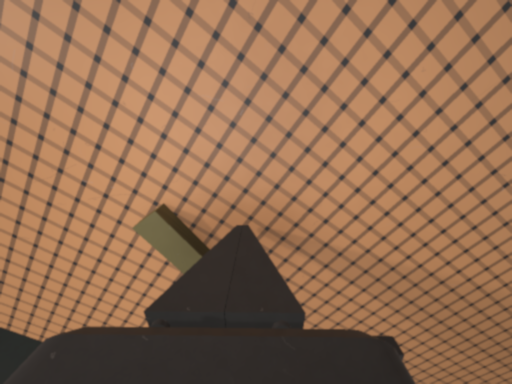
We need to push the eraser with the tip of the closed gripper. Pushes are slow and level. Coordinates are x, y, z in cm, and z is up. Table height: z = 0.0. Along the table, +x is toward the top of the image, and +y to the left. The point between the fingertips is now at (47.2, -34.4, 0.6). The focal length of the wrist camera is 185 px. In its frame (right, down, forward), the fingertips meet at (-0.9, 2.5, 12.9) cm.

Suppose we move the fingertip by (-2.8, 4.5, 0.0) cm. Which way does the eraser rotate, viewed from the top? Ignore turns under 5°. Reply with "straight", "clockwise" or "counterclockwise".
clockwise

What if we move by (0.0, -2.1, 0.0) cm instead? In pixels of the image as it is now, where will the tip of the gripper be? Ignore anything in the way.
(272, 227)

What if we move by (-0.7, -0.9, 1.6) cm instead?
(255, 251)
